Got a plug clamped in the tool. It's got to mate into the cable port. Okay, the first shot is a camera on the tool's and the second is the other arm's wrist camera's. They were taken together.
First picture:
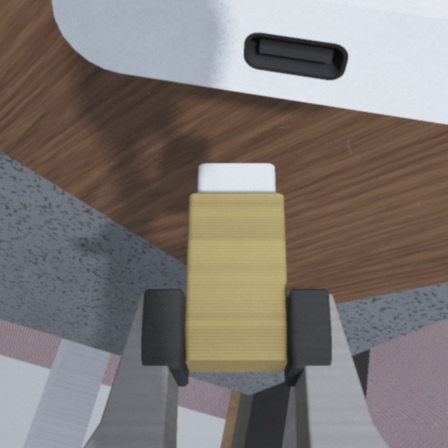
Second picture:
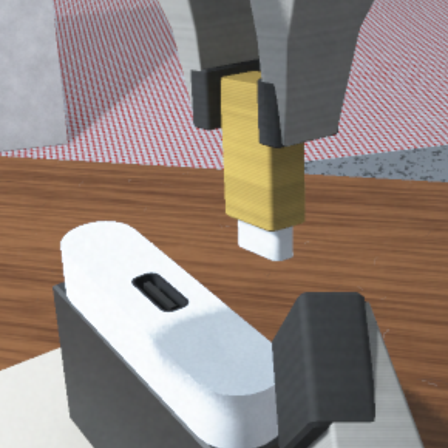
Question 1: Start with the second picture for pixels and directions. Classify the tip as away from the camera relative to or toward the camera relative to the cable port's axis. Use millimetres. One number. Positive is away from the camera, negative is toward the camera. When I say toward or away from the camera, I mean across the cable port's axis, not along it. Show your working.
The second picture: tip at [265, 251], cable port at [159, 291]
The first picture: tip at [236, 170], cable port at [294, 57]
Let g be the gap along the axis, d the offset away from the second picture's camera, and s the offset to the right in the second picture
s ≈ 26.7 mm
In the second picture it looks 8.8 mm out along the axis: 0.82 g + 0.56 d - 0.04 s = 8.8
In the first picture it looks -7.7 mm across the axis (right is positive): 0.86 d - 0.52 s = -7.7
Solving: g = 7.1 mm, d = 7.2 mm
Final answer: +7.2
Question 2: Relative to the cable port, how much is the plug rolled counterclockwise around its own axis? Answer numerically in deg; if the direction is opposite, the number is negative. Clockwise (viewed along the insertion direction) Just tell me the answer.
+1
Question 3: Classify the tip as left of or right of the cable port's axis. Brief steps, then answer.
Tip at [265, 251], cable port at [159, 291]
Gap along the axis ≈ 7.1 mm
Pushed straight in, it lands at [265, 274]
Its miss has a component of 105.7 px right
Scale that way ≈ 3.95 px/mm
Offset = 105.7 / 3.95 = 26.8 mm
Final answer: right
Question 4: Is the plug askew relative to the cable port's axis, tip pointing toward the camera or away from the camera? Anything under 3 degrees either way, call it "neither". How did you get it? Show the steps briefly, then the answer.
If it were straight, the plug would be seen about 58° from end-on
It's seen about 70° from end-on
Its back end leans 70 - 58 = 12° away from the camera, so its tip points toward the camera
Final answer: toward
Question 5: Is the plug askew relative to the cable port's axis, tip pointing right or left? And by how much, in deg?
right, 2 degrees
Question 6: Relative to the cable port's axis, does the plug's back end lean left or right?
left
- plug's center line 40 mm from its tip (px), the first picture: [236, 348]
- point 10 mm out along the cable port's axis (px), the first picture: [287, 97]
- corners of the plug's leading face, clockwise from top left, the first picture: [197, 162], [275, 162], [273, 177], [199, 177]
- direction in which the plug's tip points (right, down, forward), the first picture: [0.00, -0.93, 0.37]
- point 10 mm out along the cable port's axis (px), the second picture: [157, 258]
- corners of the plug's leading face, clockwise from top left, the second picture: [236, 245], [255, 240], [296, 257], [276, 262]
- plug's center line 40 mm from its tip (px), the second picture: [260, 92]
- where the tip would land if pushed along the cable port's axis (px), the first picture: [242, 145]
